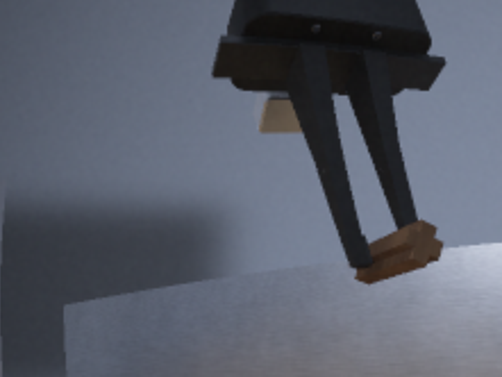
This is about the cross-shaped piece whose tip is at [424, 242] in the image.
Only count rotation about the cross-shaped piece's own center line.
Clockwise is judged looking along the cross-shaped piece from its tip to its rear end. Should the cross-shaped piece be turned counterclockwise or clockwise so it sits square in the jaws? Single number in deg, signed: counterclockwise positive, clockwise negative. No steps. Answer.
26
